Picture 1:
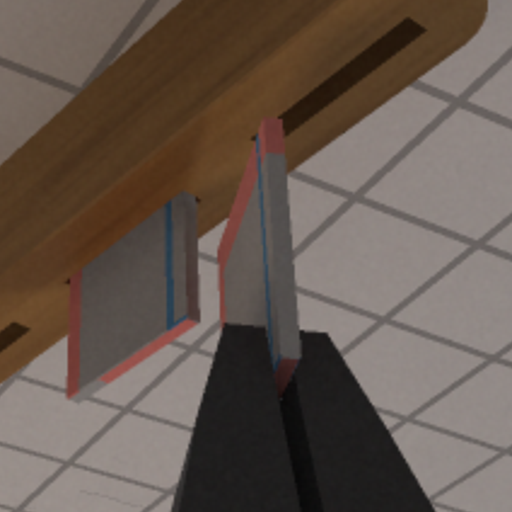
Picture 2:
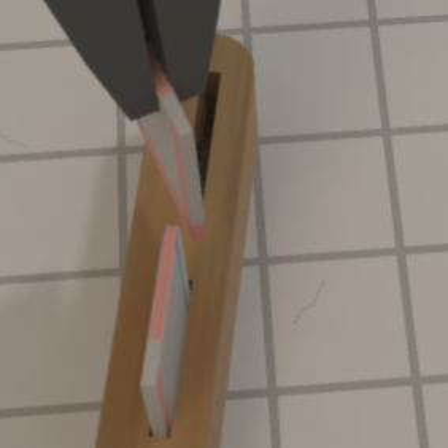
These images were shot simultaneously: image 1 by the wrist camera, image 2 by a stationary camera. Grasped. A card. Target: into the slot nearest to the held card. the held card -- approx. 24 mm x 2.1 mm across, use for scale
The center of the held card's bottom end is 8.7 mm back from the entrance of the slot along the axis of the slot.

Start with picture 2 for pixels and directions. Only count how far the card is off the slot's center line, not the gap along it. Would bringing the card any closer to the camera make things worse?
Yes
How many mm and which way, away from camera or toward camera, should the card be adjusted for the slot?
10.9 mm away from the camera.
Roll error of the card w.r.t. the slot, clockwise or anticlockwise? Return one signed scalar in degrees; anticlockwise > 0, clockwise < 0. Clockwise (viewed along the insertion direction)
30
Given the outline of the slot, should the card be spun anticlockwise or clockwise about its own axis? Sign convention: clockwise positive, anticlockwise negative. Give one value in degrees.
30
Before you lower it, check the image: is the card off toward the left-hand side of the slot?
Yes
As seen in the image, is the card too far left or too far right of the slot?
Too far left
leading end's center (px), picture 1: (247, 186)
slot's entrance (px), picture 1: (334, 87)
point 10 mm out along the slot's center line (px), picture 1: (341, 151)
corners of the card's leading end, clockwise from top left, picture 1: (263, 115), (282, 117), (234, 250), (217, 248)
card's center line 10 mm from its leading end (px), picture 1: (251, 254)
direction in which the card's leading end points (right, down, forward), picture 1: [0.05, -0.82, 0.57]
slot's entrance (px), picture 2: (202, 137)
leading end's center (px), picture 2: (169, 176)
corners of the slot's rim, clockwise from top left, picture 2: (202, 70), (221, 72), (202, 208), (182, 206)
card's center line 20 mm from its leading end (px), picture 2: (158, 108)
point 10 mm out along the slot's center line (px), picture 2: (198, 105)
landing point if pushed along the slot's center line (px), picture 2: (174, 202)
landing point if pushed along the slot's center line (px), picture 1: (244, 131)
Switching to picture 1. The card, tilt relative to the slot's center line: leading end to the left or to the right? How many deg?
0 degrees
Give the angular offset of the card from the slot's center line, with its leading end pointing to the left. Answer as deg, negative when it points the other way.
0
